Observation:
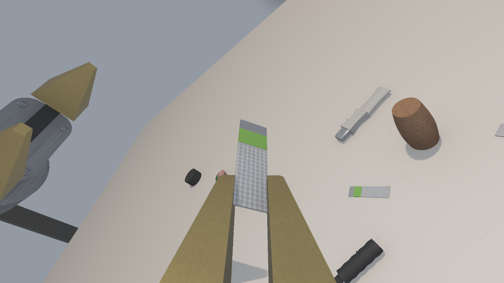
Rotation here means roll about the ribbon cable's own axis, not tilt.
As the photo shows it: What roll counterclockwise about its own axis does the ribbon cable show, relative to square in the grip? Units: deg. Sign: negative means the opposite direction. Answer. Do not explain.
-23

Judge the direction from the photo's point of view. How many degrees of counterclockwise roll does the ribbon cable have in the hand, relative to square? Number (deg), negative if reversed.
-23

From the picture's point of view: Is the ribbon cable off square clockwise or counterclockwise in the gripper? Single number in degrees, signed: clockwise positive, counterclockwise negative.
23

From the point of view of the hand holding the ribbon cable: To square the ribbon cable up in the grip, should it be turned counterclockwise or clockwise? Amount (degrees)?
23° counterclockwise
